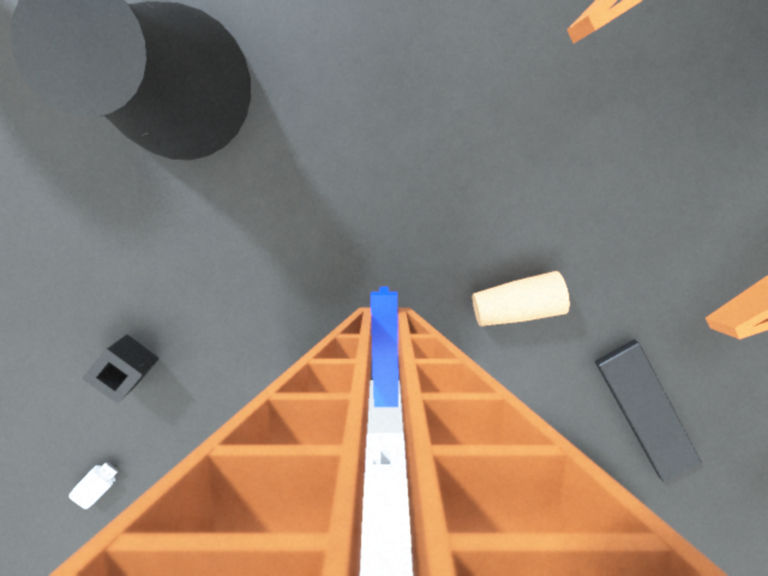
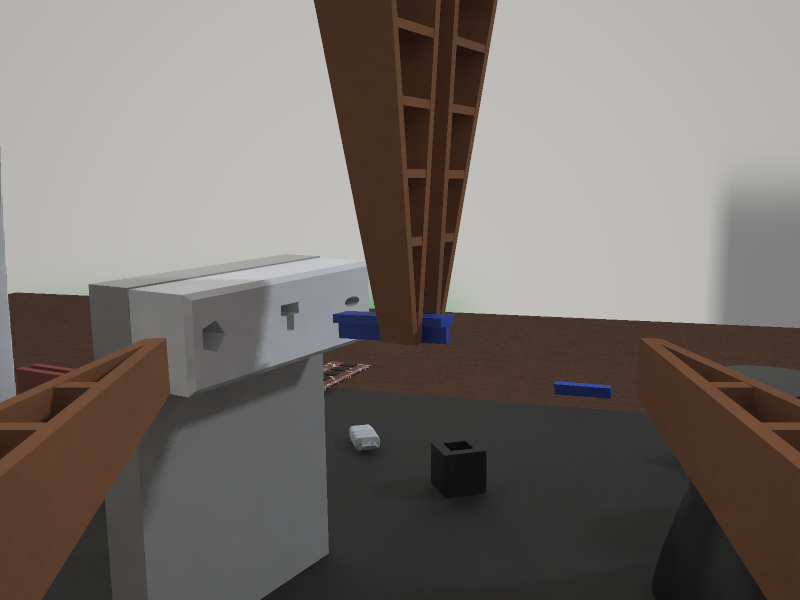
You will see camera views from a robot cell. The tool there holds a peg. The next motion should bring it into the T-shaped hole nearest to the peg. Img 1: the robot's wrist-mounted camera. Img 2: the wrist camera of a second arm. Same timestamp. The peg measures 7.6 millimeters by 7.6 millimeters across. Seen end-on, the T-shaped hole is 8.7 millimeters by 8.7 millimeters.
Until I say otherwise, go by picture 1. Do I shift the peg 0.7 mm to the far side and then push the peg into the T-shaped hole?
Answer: No. That move goes the wrong way. Swing the peg's back end 3° to the far side, pivoting on its leading end. Move the peg 0.7 mm to the near side. Then slide it straight in.
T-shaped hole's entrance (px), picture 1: [385, 456]
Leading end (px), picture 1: [386, 400]
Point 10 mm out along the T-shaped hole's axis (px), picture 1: [385, 429]
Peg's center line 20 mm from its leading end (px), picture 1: [384, 342]
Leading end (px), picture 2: [340, 325]
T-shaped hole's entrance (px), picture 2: [290, 317]
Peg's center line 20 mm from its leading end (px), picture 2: [397, 327]
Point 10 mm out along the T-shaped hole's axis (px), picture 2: [315, 320]
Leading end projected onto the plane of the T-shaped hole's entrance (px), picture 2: [290, 319]
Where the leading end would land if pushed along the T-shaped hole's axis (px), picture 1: [385, 455]
